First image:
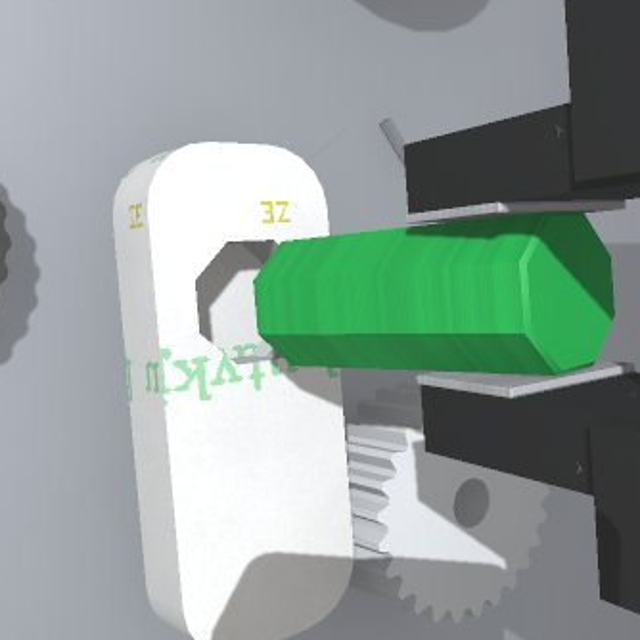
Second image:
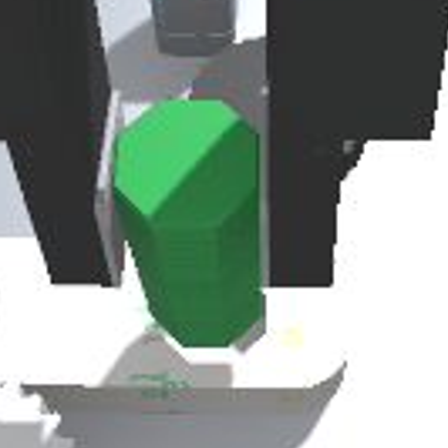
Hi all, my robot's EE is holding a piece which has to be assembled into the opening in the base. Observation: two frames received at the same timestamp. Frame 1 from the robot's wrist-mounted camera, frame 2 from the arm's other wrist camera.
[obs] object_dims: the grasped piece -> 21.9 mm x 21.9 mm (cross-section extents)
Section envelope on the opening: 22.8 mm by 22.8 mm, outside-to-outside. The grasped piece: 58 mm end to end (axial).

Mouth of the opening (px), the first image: x=256, y=301
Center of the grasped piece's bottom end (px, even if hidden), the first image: x=305, y=301
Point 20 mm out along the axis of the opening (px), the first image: x=313, y=300
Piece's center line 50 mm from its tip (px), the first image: x=528, y=292
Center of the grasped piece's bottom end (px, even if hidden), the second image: x=206, y=296
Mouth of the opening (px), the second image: x=212, y=313
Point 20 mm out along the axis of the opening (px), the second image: x=207, y=268
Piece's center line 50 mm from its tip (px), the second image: x=189, y=183
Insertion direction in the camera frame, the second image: [-0.01, 0.52, 0.85]
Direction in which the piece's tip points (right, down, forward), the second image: [-0.01, 0.42, 0.91]
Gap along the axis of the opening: 12.9 mm
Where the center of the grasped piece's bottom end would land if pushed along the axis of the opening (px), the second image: x=210, y=324
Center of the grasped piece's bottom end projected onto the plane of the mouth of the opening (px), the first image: x=269, y=302

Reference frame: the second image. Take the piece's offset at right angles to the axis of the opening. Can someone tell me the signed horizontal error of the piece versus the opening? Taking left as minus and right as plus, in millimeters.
-0.8 mm

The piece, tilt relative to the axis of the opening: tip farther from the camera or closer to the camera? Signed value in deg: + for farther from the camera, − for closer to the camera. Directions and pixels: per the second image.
6.8

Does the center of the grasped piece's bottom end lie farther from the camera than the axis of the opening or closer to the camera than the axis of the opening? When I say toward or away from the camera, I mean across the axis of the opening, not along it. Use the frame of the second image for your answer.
Closer

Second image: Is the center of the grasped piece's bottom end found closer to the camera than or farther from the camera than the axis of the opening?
Closer

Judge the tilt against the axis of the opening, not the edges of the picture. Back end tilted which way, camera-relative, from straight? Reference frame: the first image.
Away from the camera.

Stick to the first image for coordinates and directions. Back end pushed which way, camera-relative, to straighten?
Toward the camera.
